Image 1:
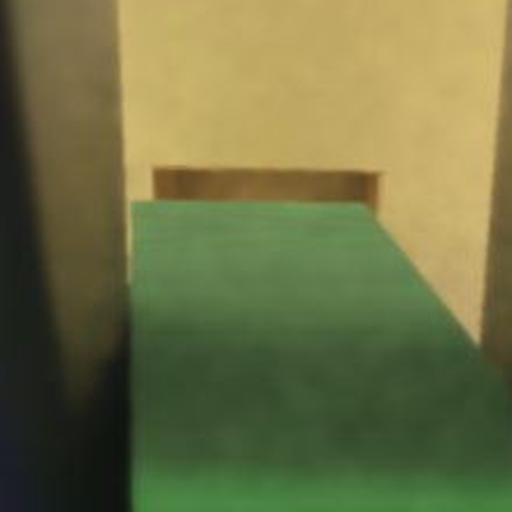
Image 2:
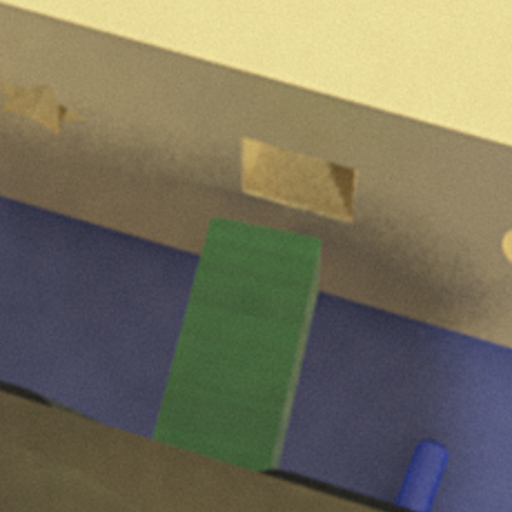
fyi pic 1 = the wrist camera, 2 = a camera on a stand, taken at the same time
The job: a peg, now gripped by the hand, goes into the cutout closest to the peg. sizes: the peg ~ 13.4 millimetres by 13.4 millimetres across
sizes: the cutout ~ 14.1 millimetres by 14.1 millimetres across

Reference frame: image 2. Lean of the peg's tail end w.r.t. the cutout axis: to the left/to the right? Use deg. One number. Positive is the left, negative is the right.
-5
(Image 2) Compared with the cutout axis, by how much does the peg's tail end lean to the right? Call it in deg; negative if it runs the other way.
5
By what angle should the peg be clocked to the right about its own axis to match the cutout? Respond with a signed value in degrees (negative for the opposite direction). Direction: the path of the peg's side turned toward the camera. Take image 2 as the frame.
0
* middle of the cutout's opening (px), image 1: (264, 285)
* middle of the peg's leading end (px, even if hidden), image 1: (246, 314)
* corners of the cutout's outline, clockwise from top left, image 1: (152, 169), (378, 175), (371, 396), (153, 391)
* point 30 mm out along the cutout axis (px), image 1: (248, 399)
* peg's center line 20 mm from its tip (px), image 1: (270, 398)
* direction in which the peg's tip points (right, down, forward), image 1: [-0.11, -0.33, 0.94]
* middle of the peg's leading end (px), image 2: (267, 248)
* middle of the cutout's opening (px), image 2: (297, 181)
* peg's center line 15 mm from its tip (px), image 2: (239, 363)
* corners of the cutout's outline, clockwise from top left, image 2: (243, 138), (354, 170), (350, 222), (244, 191)
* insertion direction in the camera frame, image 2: [0.30, -0.79, 0.54]
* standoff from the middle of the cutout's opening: 9.9 mm
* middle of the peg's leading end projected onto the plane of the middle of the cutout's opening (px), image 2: (291, 179)
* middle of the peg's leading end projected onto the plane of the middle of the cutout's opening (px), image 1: (251, 283)
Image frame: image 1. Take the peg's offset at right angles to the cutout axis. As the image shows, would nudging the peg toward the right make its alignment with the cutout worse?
No
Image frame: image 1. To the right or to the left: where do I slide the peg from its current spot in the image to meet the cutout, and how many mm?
To the right, 0.8 mm
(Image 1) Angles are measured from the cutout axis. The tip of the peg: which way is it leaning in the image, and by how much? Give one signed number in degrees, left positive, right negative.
5°
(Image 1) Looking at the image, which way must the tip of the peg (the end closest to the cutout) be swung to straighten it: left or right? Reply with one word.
right
